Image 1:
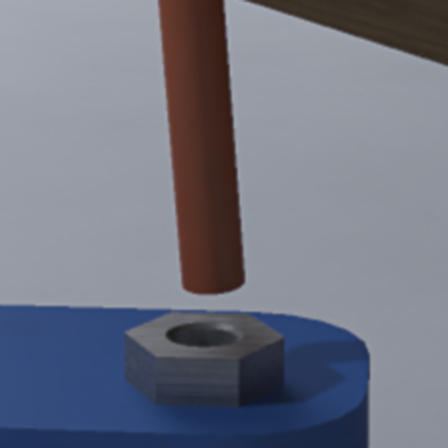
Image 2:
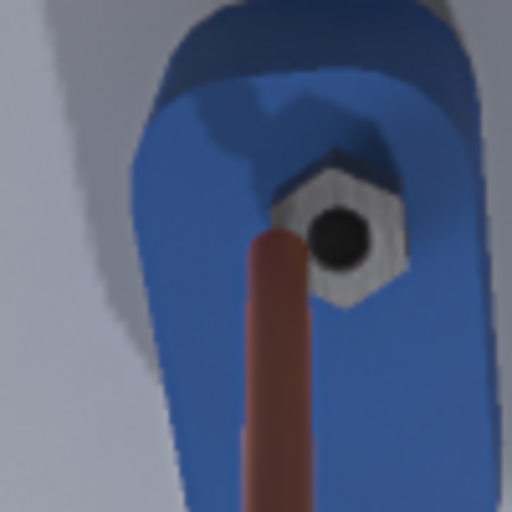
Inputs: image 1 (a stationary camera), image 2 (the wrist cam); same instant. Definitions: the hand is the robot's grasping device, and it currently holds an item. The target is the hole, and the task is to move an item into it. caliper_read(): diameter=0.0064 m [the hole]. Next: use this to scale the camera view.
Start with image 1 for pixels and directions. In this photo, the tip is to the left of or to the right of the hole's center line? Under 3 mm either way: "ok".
ok
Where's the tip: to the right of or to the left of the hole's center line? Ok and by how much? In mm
0.9 mm right
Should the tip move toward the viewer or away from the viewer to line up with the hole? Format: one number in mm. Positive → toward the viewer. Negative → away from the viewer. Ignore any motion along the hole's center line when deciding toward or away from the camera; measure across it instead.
5.5
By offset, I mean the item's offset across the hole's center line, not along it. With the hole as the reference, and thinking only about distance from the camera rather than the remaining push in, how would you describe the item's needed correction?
Closer to the camera
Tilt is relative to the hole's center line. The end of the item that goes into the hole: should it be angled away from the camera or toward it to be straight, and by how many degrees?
Toward the camera, 5°
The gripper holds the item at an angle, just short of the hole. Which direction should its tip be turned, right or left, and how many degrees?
Left, 4 degrees
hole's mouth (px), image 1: (204, 334)
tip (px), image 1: (213, 282)
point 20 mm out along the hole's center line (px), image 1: (204, 122)
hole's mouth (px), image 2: (338, 239)
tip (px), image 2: (279, 256)
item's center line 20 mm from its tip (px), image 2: (279, 367)
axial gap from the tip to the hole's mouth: 3.3 mm
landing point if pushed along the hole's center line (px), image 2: (282, 241)
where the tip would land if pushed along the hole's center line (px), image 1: (213, 315)
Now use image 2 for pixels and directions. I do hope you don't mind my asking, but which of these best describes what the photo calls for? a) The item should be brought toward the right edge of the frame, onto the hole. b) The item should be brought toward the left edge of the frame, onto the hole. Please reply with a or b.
a
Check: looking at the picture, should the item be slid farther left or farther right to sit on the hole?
Farther right
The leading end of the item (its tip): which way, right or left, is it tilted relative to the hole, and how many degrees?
Left, 6°
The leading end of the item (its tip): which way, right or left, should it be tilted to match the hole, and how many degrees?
Right, 6°
